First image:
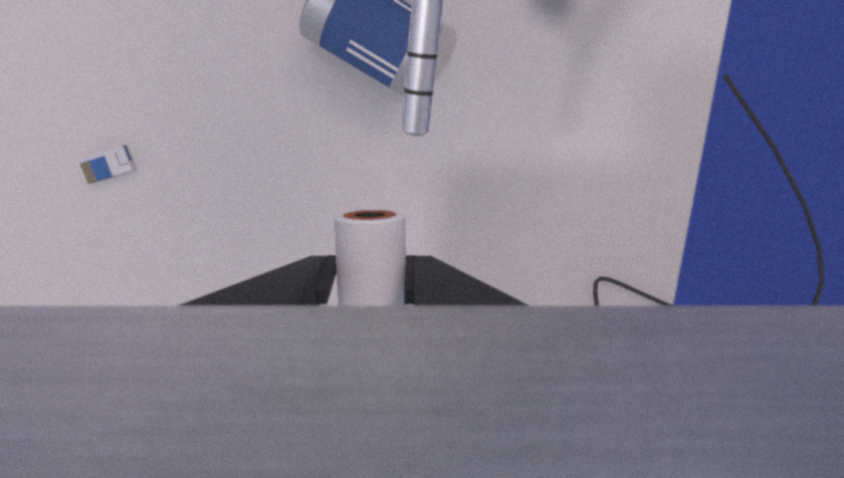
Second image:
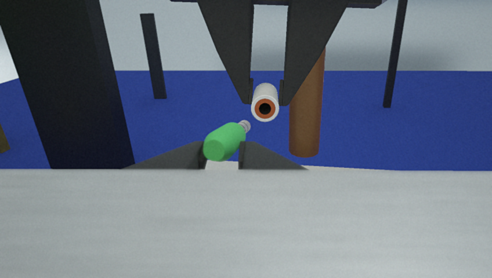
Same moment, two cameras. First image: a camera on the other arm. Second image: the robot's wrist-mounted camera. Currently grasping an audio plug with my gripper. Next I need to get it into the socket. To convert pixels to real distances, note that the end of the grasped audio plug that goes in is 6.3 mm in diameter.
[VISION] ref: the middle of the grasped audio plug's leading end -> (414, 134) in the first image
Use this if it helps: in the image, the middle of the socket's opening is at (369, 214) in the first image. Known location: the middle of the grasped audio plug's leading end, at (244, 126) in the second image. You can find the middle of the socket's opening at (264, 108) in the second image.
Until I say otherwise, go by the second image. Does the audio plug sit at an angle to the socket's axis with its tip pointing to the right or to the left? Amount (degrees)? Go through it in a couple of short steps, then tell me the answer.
Tip at (244, 126)
50 mm back along its center line: (221, 144)
If it were straight, that would be at (235, 169)
The difference has a component of 17.1 px to the left
At about 2.68 px/mm, that's 17.1 / 2.68 = 6.4 mm
Its rear end leans asin(6.4 / 50) = 7° that way, so its tip points to the right
Answer: right, 7°

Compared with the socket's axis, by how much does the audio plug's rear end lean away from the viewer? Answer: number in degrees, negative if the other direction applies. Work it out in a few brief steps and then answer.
Tip at (244, 126)
50 mm back along its center line: (221, 144)
If it were straight, that would be at (235, 169)
The difference has a component of 21.4 px toward the viewer
At about 2.42 px/mm, that's 21.4 / 2.42 = 8.8 mm
Its rear end leans asin(8.8 / 50) = 10° that way, so its tip points away from the viewer
Answer: -10

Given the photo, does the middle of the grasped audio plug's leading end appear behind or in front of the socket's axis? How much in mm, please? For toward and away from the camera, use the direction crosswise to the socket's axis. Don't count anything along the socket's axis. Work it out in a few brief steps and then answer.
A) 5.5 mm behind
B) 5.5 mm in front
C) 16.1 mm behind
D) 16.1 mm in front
The second image: tip at (244, 126), socket at (264, 108)
The first image: tip at (414, 134), socket at (369, 214)
Let g be the gap along the axis, d the offset away from the second image's camera, and s the offset to the right in the second image
s ≈ -9.6 mm
In the second image it looks 9.3 mm out along the axis: 0.28 g + 0.96 d + 0.09 s = 9.3
In the first image it looks 17.8 mm out along the axis: 0.98 g + 0.18 d + 0.03 s = 17.8
Solving: g = 17.4 mm, d = 5.5 mm
Answer: A

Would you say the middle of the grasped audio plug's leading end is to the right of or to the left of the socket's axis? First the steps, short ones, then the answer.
Tip at (244, 126), socket at (264, 108)
Gap along the axis ≈ 17.4 mm
Pushed straight in, it lands at (247, 116)
Its miss has a component of 16.9 px to the left
Scale that way ≈ 1.75 px/mm
Offset = 16.9 / 1.75 = 9.7 mm
Answer: left

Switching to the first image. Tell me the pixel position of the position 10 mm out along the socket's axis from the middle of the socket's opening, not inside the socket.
(368, 169)

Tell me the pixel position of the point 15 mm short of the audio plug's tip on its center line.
(421, 64)

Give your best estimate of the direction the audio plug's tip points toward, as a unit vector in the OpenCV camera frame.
[-0.10, 0.91, 0.40]

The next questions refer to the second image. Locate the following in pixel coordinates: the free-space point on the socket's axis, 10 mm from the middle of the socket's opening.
(264, 113)

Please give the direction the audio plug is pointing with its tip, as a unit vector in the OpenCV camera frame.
[0.17, -0.18, 0.97]

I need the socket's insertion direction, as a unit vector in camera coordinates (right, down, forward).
[0.07, -0.37, 0.93]

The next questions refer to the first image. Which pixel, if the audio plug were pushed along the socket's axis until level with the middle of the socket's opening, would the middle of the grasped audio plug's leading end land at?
(415, 210)
